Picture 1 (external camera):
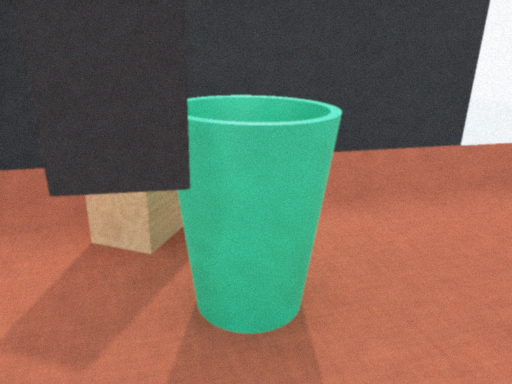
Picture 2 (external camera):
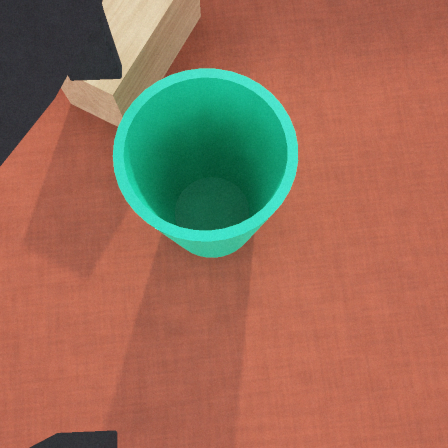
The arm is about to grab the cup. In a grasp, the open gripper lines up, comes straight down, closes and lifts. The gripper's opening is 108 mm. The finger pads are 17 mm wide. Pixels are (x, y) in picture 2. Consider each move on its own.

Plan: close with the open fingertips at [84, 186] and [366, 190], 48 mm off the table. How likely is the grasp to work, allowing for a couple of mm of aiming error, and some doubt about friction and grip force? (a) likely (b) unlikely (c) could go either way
a

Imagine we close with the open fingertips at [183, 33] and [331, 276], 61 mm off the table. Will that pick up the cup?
Yes

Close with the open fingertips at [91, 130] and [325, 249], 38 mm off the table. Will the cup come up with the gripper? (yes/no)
yes
